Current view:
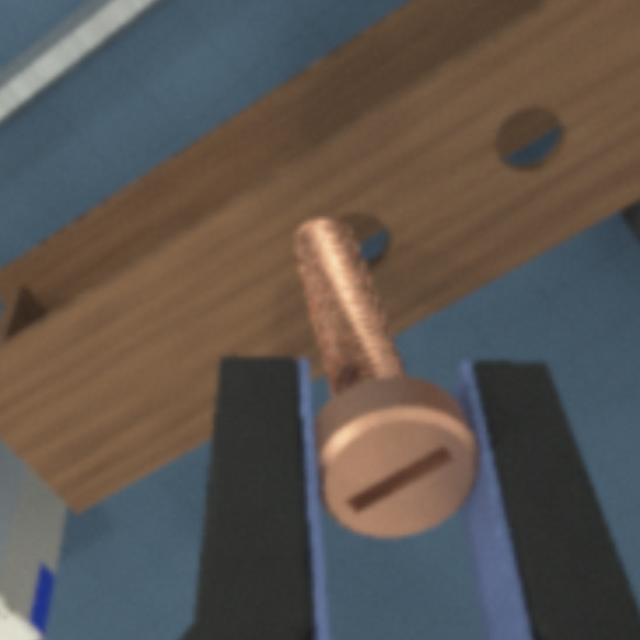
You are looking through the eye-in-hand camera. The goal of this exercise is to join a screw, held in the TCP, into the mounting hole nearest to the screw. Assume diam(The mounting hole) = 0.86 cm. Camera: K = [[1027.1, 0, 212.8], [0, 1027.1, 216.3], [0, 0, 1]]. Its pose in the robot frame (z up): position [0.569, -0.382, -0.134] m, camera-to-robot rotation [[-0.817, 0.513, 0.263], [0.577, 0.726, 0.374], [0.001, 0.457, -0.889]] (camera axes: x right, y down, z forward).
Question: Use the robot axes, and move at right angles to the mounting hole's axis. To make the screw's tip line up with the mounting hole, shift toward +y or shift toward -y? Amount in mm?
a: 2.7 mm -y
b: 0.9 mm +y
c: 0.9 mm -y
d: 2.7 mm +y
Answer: d

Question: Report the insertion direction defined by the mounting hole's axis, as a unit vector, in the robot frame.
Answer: [0.00, 0.00, -1.00]

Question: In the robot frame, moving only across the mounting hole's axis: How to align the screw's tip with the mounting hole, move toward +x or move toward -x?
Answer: -x

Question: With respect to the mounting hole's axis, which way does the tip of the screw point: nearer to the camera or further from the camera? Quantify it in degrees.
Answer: nearer, 1°

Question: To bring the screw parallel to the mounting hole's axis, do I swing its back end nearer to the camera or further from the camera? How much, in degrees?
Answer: nearer, 1°

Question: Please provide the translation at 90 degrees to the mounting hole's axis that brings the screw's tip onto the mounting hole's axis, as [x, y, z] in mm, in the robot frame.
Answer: [-3.4, 2.7, 0.0]

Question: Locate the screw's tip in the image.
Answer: (323,242)

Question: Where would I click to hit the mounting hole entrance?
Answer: (357,242)

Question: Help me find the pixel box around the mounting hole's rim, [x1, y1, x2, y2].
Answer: [324, 213, 390, 271]

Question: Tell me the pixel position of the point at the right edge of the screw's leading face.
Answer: (352,235)

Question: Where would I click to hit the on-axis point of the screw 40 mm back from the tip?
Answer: (388,446)

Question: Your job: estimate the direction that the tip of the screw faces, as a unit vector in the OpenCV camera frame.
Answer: [-0.06, -0.46, 0.89]

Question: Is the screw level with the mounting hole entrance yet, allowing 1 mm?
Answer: yes

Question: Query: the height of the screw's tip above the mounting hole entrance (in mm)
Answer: 0.4 mm

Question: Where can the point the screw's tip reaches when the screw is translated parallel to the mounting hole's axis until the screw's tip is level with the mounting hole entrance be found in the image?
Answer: (323,241)

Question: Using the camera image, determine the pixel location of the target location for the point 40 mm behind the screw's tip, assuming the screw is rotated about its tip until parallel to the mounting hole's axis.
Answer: (364,446)

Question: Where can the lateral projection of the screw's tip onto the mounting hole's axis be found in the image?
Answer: (357,243)
